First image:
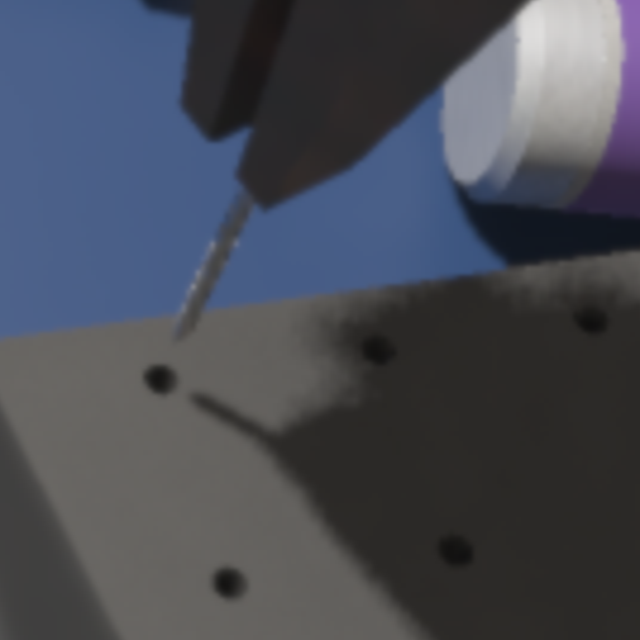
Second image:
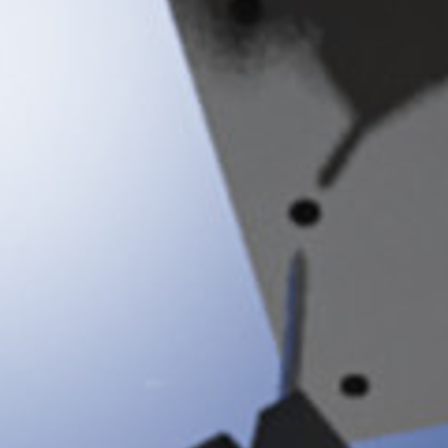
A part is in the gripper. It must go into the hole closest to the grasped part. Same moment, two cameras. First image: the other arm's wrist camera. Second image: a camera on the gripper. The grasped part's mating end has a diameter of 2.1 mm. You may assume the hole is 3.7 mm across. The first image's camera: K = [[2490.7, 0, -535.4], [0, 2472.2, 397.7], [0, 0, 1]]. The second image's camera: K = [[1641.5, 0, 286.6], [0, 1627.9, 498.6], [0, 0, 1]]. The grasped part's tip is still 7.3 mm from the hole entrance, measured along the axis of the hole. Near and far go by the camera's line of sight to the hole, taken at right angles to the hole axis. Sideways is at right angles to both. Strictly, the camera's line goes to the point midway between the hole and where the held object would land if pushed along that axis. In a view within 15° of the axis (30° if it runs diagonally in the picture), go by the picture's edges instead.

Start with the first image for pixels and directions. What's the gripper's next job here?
It's lined up and straight, so guide it straight in.
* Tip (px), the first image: (176, 342)
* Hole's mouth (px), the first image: (161, 379)
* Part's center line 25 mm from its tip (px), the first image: (240, 207)
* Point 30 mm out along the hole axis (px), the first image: (242, 230)
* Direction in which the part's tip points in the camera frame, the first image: [0.00, 0.50, 0.87]
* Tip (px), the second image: (300, 249)
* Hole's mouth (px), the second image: (304, 213)
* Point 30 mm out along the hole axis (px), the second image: (301, 370)
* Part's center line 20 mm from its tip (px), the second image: (291, 359)
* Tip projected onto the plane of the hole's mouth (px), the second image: (301, 215)
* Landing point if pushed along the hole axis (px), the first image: (158, 375)
